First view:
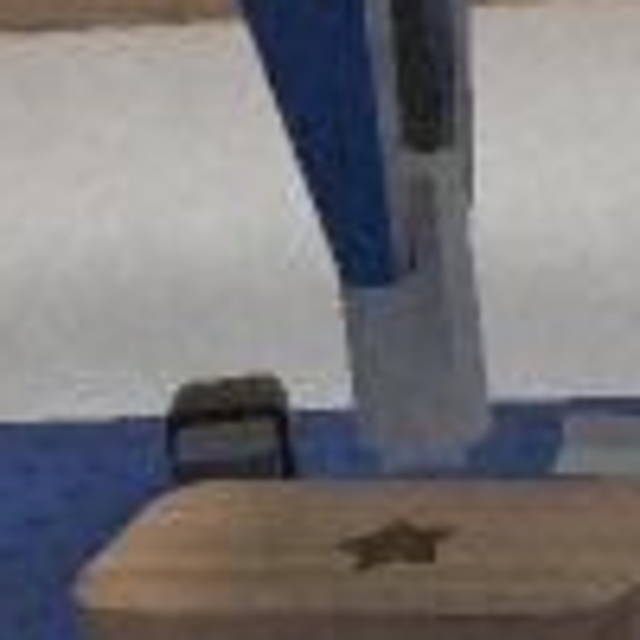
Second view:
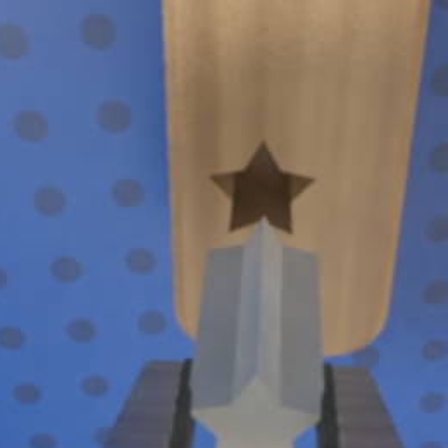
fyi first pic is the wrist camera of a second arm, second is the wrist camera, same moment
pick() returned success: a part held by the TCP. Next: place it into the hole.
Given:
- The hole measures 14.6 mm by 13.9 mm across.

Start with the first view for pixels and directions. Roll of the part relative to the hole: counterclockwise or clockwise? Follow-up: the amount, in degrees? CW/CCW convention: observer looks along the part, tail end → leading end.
0°

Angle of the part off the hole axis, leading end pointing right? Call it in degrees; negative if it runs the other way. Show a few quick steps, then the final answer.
Leading end at (425, 447)
10 mm back along its center line: (415, 358)
If it were straight, that would be at (412, 357)
The difference has a component of 2.7 px right
At about 9.71 px/mm, that's 2.7 / 9.71 = 0.3 mm
Its tail end leans asin(0.3 / 10) = 2° that way, so its leading end points left
Answer: -2

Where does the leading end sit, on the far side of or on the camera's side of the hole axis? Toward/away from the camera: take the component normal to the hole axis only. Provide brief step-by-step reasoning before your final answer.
The first view: leading end at (425, 447), hole at (396, 545)
The second view: leading end at (262, 266), hole at (261, 193)
Let g be the gap along the axis, d the offset away from the first view's camera, and s the offset to the right in the first view
s ≈ 4.6 mm
In the first view it looks 9.6 mm out along the axis: 0.92 g + 0.39 d = 9.6
In the second view it looks 0.4 mm across the axis (right is positive): 0.92 d + 0.39 s = 0.4
Solving: g = 11.1 mm, d = -1.5 mm
Answer: camera's side
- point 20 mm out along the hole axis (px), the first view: (368, 369)
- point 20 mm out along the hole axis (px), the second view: (259, 270)
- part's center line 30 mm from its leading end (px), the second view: (255, 423)
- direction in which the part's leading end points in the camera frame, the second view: [0.04, -0.64, 0.77]
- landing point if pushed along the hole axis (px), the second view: (263, 225)
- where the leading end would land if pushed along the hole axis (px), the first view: (440, 543)

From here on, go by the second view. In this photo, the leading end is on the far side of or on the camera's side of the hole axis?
far side

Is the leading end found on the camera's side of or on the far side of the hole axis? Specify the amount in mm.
far side, 4.8 mm

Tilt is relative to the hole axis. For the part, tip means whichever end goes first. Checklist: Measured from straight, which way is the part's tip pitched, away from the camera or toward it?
The tip is pitched 2° toward the camera.

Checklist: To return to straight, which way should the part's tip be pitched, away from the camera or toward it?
The tip should be pitched 2° away from the camera.
